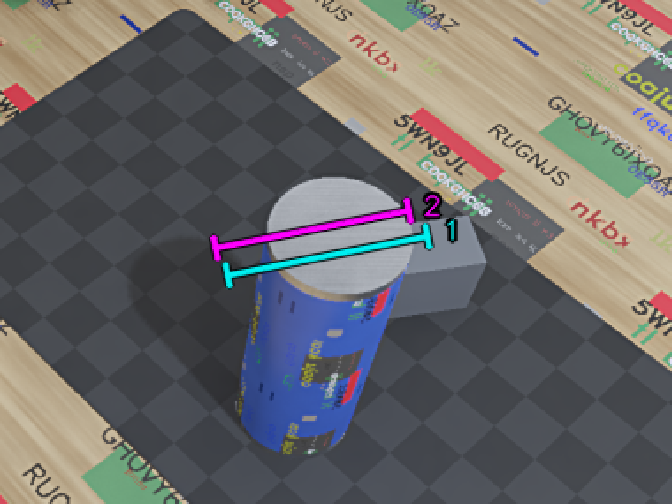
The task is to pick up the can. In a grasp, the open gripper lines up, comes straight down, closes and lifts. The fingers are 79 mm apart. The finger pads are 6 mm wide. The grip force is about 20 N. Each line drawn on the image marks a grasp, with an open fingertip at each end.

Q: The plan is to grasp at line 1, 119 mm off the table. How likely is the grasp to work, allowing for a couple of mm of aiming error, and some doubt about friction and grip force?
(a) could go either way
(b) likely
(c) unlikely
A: b
